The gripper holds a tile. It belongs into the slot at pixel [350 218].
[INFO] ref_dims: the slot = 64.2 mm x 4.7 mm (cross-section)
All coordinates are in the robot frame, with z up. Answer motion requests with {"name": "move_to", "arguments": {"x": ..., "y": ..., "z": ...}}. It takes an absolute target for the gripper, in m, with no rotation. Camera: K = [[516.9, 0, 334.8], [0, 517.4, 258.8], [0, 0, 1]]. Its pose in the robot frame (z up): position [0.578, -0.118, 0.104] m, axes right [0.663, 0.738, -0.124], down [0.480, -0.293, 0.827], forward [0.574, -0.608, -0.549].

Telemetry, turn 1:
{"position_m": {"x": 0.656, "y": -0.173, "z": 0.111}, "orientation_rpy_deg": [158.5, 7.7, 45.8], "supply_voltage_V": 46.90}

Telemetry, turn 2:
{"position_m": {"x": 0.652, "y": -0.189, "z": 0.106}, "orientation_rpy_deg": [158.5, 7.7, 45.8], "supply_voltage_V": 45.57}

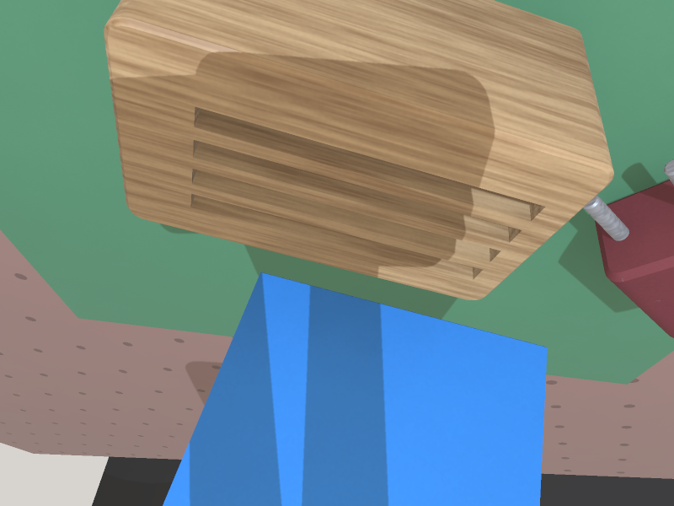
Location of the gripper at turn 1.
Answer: {"x": 0.656, "y": -0.173, "z": 0.111}
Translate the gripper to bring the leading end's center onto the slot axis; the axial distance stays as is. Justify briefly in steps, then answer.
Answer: Now at {"x": 0.652, "y": -0.189, "z": 0.106}
Move by {"x": -0.022, "y": 0.004, "z": 0.000}
x: 0.652 - 0.022 = 0.630
y: -0.189 + 0.004 = -0.185
z: 0.106 + 0.000 = 0.106
Answer: {"name": "move_to", "arguments": {"x": 0.630, "y": -0.185, "z": 0.106}}
